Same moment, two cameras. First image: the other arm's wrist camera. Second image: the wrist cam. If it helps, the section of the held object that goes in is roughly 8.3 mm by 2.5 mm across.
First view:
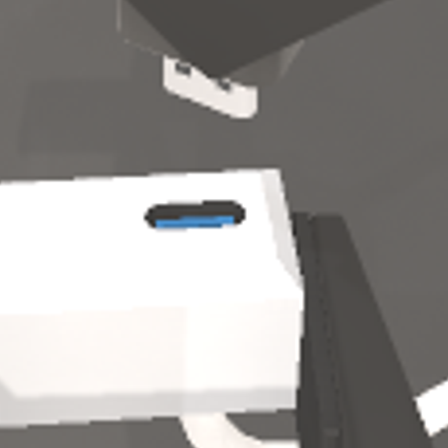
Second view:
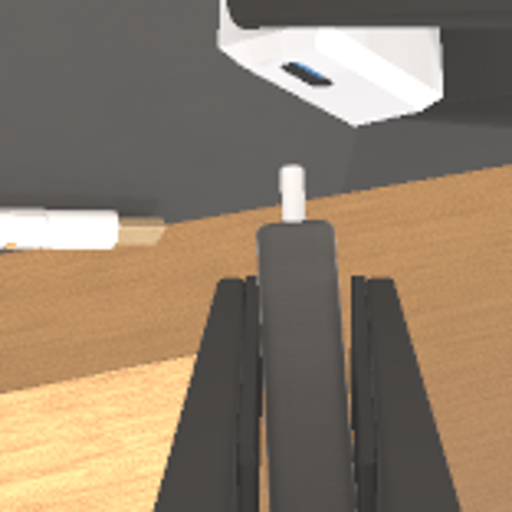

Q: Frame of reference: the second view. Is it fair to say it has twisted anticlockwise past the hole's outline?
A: No

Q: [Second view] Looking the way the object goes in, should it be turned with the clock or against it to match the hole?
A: Against it

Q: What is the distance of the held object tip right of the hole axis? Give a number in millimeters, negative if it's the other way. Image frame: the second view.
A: -1.8

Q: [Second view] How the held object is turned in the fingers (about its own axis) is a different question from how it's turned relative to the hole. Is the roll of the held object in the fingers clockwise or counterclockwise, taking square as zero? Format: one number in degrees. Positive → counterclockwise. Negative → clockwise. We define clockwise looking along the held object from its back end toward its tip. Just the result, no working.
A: 1

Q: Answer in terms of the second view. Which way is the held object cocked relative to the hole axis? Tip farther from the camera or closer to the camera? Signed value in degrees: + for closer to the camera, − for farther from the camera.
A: -1

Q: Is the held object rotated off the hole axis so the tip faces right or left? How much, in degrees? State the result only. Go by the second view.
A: 4° left

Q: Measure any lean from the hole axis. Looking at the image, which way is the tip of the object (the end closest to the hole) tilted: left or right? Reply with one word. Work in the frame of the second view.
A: left
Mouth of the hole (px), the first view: [195, 215]
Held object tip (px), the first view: [209, 96]
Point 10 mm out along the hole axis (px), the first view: [198, 127]
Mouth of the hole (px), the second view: [307, 75]
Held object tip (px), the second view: [292, 176]
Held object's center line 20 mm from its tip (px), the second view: [304, 364]
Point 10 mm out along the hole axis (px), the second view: [307, 159]
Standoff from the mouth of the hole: 12.0 mm
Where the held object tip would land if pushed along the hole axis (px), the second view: [292, 75]
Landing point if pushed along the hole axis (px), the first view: [204, 201]

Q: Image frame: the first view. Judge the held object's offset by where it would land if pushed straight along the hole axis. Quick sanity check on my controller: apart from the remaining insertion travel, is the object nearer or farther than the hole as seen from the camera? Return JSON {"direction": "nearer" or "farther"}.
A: {"direction": "farther"}

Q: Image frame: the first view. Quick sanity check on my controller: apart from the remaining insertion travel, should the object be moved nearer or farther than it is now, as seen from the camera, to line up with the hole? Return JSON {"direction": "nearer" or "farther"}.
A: {"direction": "nearer"}
